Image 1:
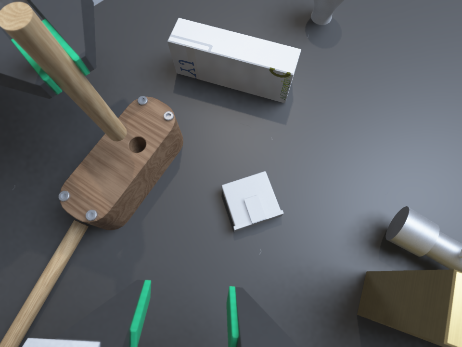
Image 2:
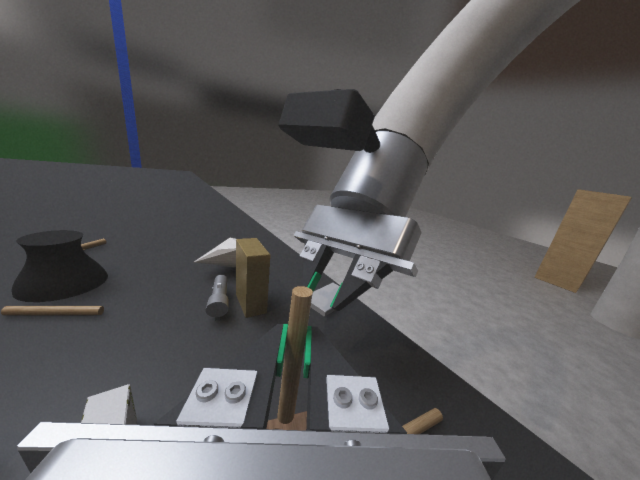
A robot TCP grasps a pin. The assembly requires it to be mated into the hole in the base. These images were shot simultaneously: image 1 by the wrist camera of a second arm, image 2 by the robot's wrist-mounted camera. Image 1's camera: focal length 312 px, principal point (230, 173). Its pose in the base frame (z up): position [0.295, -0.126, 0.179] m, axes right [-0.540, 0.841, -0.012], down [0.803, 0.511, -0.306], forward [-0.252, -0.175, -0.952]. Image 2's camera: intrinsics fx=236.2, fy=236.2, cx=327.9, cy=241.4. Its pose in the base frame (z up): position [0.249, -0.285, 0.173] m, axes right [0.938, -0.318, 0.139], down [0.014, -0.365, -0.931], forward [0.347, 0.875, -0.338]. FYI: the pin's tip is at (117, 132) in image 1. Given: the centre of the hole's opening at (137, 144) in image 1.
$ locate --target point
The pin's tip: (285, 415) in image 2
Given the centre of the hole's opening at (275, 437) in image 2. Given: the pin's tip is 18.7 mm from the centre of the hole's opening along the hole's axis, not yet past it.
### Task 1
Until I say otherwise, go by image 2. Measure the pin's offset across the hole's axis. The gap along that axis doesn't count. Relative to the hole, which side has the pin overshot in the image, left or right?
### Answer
Right

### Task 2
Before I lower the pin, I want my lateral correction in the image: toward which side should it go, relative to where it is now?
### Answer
The left.

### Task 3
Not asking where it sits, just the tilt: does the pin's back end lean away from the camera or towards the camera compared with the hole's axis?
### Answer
Away

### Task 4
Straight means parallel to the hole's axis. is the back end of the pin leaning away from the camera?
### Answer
yes
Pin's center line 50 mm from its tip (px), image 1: (61, 68)
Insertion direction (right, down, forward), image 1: [0.01, 0.31, 0.95]
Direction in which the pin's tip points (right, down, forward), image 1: [0.00, 0.27, 0.96]
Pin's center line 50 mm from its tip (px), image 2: (296, 334)
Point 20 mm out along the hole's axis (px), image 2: (278, 412)
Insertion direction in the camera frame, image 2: [-0.14, 0.93, 0.34]
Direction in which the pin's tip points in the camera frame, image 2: [-0.15, 0.94, 0.30]
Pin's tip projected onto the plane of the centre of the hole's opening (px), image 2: (283, 439)
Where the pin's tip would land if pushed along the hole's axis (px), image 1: (130, 148)
